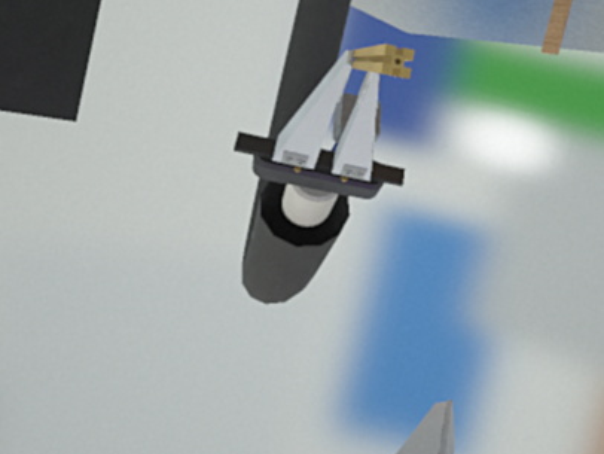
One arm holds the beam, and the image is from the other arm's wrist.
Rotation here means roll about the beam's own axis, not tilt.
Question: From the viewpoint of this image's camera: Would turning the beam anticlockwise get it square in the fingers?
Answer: no
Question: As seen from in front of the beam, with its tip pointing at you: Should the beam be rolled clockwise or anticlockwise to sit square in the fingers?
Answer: clockwise
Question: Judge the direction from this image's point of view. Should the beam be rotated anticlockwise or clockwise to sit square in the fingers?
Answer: clockwise
